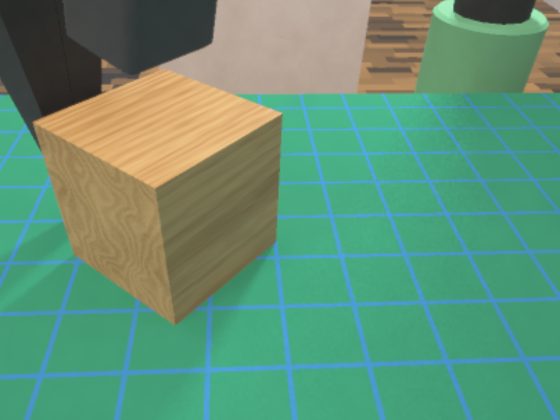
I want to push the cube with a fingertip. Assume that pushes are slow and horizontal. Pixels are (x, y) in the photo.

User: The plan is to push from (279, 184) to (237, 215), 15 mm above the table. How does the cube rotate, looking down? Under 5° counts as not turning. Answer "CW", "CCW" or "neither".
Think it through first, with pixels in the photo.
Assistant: In the photo, it goes mostly left.
The center of mass is at (169, 189). Projected to the push's height, it's at (173, 219).
The push's line passes below the center of mass.
Pushing left, below the center of mass, turns it clockwise.
Answer: CW
